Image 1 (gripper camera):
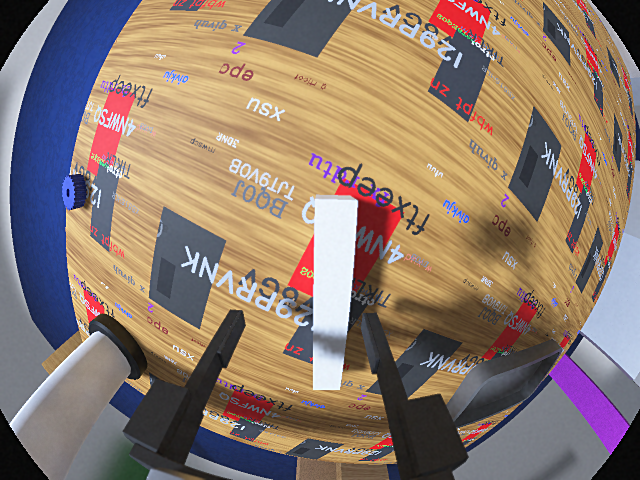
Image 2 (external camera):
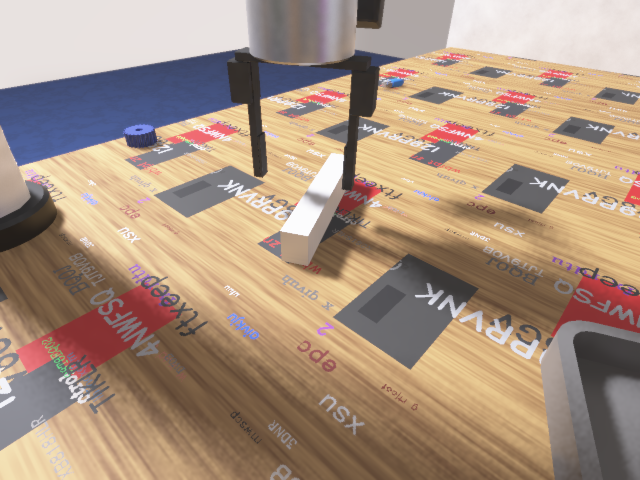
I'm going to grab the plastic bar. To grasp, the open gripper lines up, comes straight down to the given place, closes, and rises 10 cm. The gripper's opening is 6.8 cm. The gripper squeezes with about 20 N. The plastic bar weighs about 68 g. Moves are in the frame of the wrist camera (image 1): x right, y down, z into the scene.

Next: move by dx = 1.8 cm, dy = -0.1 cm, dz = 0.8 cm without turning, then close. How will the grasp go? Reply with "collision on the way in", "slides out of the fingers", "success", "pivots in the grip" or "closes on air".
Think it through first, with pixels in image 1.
Open fingertips: (277, 313) and (388, 313)
Their height above the table: 2.2 cm
Way in: clear.
The fingers overlap it by 0.5 cm from their tips.
Width at the pads: 2.0 cm
Once gripped, the pads press on it head-on.
Weight: about 68 g
Center of mass: (330, 308), 0.1 cm horizontally from the middle of where it's gripped
The pads can hold that.
Answer: success

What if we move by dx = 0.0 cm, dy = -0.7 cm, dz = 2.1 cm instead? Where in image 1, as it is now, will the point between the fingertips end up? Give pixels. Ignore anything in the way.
(304, 299)

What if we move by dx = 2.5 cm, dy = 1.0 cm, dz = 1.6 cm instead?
(343, 326)

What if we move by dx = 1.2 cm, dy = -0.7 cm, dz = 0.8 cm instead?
(323, 305)

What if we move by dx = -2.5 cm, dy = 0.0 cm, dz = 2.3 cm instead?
(268, 307)
